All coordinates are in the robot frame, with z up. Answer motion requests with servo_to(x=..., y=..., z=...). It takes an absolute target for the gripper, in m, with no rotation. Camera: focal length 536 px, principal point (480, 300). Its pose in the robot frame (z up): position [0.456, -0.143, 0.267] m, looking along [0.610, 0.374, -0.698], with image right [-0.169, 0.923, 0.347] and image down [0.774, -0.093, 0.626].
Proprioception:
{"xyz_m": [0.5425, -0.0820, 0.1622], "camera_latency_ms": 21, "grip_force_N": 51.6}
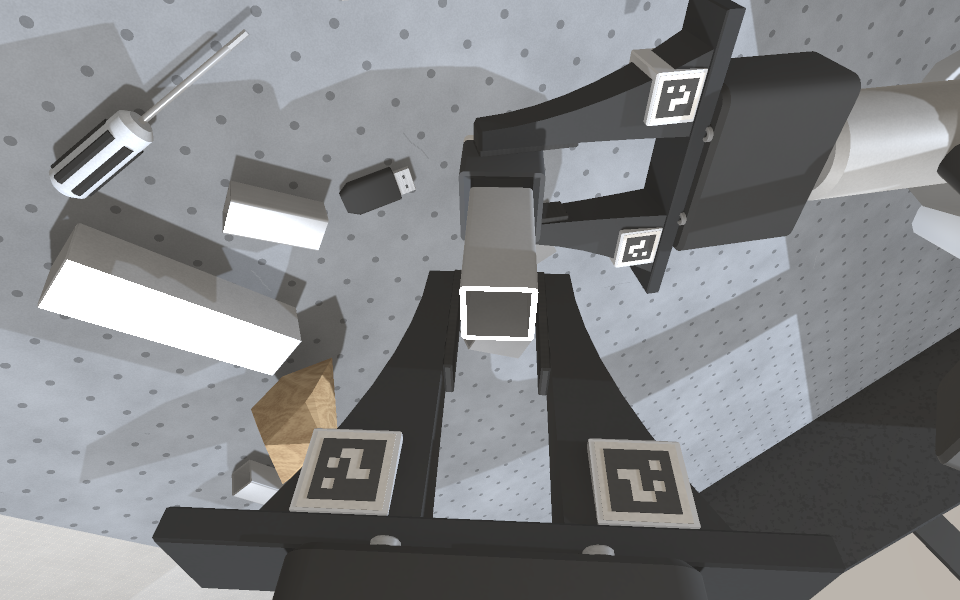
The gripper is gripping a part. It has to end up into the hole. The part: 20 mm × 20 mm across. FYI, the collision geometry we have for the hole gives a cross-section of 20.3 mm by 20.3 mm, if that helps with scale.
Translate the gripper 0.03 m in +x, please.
servo_to(x=0.5725, y=-0.0820, z=0.1622)
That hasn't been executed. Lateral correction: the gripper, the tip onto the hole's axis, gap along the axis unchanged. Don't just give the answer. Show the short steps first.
Now at [0.5425, -0.0820, 0.1622]
Move by [-0.0001, 0.0000, 0.0000]
x: 0.5425 - 0.0001 = 0.5424
y: -0.0820 + 0.0000 = -0.0820
z: 0.1622 + 0.0000 = 0.1622
Final answer: servo_to(x=0.5424, y=-0.0820, z=0.1622)
